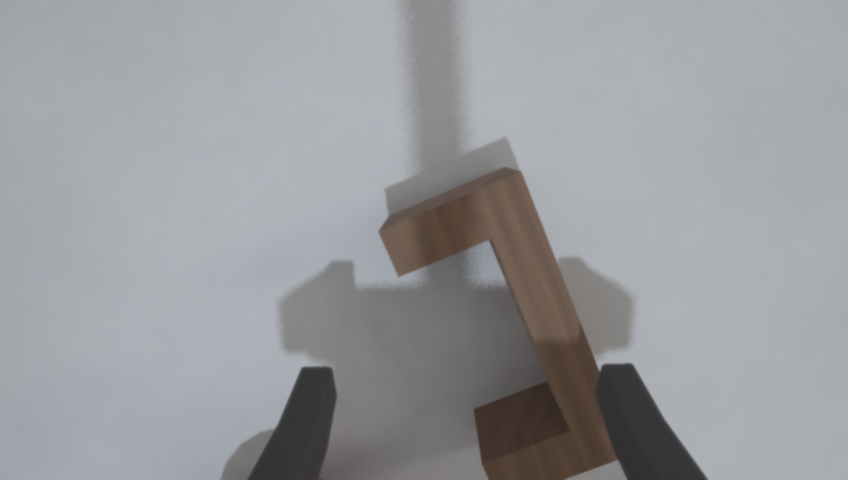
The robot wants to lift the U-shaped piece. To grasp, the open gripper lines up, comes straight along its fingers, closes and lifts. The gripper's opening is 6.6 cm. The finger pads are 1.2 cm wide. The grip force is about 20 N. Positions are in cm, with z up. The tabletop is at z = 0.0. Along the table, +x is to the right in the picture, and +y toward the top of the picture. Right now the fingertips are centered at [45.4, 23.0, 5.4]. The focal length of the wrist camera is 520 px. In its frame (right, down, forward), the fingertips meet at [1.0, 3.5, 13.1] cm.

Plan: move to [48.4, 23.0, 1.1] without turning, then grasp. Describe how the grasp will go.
It's held firmly, and lifts cleanly.

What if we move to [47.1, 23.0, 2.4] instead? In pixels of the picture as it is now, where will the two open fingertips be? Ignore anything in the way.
[409, 339] and [625, 336]

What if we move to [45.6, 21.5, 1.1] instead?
[366, 367] and [561, 365]

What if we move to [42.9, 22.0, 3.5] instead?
[265, 385] and [492, 382]

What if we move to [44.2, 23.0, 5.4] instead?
[289, 382] and [552, 379]

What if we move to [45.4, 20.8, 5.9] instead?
[333, 473] and [598, 471]

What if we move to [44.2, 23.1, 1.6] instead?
[320, 327] and [524, 324]
